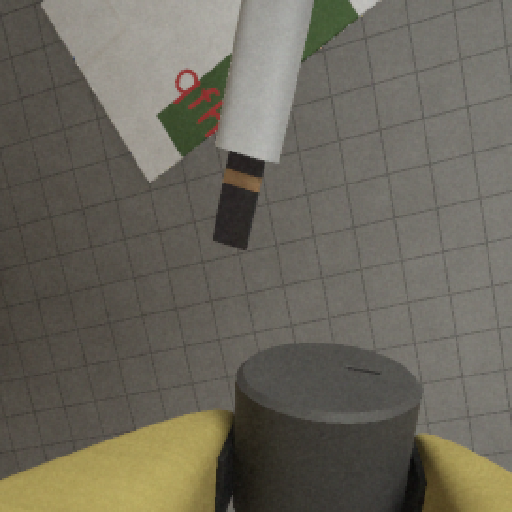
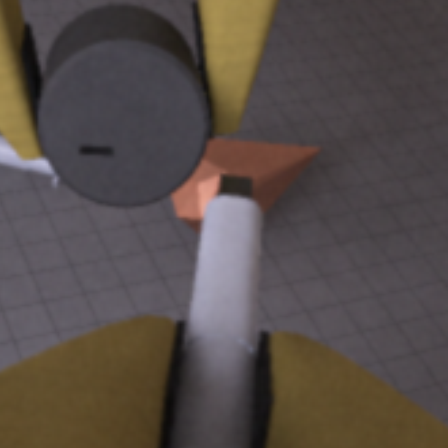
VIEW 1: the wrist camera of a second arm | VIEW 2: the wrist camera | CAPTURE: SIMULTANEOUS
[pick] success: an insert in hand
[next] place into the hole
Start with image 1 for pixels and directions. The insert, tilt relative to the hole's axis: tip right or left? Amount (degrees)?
10 degrees left
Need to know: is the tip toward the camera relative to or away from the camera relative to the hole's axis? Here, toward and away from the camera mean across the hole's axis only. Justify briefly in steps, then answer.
Image 1: tip at (229, 245), hole at (363, 369)
Image 2: tip at (236, 178), hole at (96, 151)
Let g be the gap along the axis, d the offset away from image 1's camera, and s the offset to the right in image 1
s ≈ -23.5 mm
In image 1 it looks 17.1 mm out along the axis: 0.93 g + 0.38 d + 0.04 s = 17.1
In image 2 it looks 3.8 mm out along the axis: 0.36 g + 0.91 d + 0.2 s = 3.8
Solving: g = 18.6 mm, d = 2.0 mm
=> away
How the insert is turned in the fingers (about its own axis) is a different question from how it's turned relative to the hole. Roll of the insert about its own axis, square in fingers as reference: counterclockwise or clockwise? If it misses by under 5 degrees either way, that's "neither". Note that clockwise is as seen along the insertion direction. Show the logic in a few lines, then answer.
Across its tip, its midline runs from (213, 240) to (245, 250)
Square in the fingers, that would run from (213, 240) to (245, 250)
So it's rolled about 0°
=> neither
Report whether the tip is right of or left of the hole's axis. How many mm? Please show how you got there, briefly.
Tip at (229, 245), hole at (363, 369)
Gap along the axis ≈ 18.7 mm
Pushed straight in, it lands at (227, 355)
Its miss has a component of 136.6 px left
Scale that way ≈ 5.8 px/mm
Offset = 136.6 / 5.8 = 23.6 mm
=> 23.6 mm left
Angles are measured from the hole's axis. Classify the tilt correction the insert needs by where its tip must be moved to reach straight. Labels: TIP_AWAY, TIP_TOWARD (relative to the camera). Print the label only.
TIP_AWAY
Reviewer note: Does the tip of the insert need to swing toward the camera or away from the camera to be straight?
The tip needs to swing 5° away from the camera.
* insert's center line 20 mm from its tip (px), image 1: (256, 109)
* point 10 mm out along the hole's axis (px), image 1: (370, 313)
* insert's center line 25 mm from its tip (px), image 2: (228, 261)
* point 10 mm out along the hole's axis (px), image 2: (96, 173)
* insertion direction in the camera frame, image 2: [-0.08, -0.58, 0.81]
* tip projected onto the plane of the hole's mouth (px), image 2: (224, 138)
